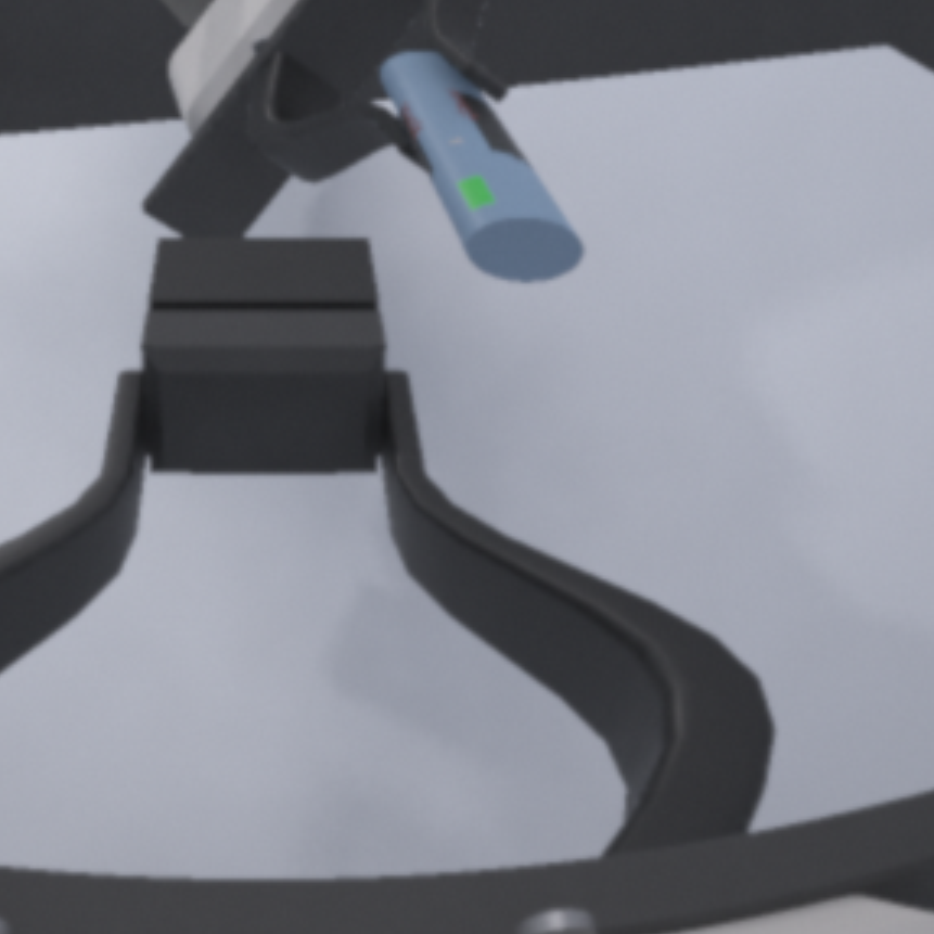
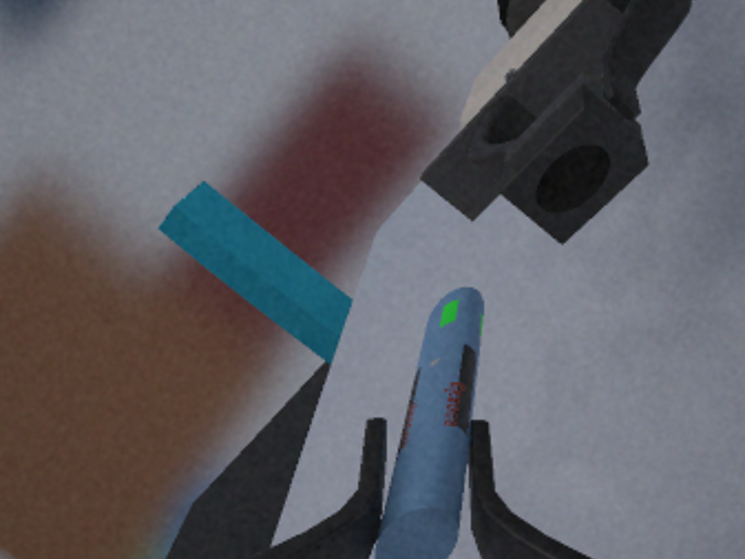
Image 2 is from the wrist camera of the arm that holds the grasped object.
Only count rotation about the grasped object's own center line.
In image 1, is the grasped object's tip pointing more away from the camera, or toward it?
toward
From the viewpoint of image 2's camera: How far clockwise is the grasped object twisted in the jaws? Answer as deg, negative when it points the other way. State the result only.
26
